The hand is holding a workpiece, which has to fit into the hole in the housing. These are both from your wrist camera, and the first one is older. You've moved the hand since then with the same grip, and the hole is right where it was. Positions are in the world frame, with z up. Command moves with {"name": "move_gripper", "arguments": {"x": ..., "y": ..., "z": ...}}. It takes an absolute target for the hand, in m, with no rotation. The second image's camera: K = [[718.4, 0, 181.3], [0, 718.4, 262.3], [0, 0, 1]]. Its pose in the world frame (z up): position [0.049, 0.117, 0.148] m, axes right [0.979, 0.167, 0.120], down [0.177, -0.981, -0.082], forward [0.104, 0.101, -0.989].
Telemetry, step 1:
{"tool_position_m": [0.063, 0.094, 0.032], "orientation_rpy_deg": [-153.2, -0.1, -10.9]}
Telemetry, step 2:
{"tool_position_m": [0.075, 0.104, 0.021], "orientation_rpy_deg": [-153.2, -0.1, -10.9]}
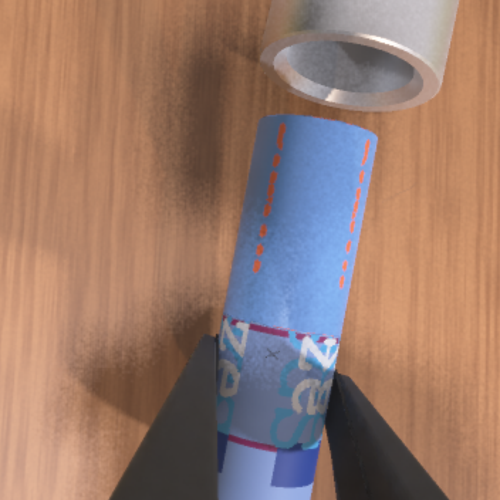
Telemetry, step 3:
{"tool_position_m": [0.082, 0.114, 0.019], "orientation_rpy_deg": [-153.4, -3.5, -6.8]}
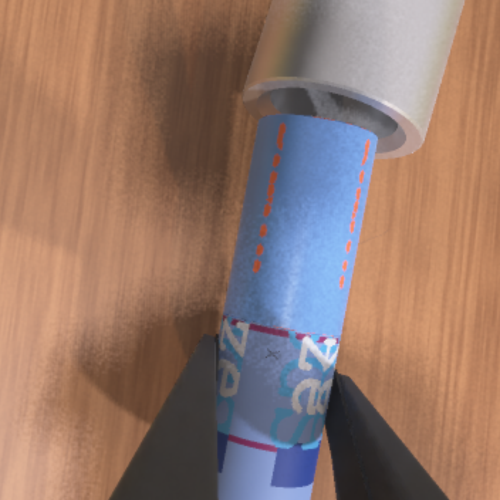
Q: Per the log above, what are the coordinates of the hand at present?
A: [0.082, 0.114, 0.019]
